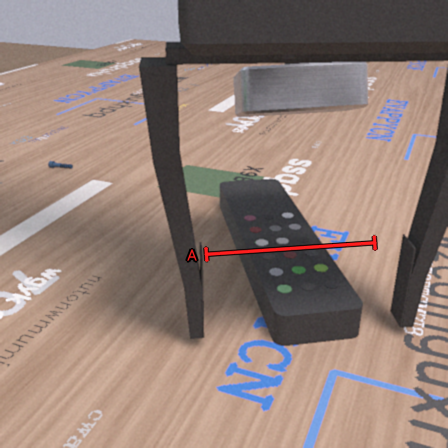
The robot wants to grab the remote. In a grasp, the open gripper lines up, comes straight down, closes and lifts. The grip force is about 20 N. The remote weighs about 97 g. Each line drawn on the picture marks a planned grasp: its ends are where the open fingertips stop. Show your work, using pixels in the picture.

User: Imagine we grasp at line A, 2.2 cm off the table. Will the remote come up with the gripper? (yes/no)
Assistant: Open fingertips: (206, 254) and (374, 242)
Way in: clear.
Between the pads: nothing. They close 0.4 cm short of it.
Answer: no
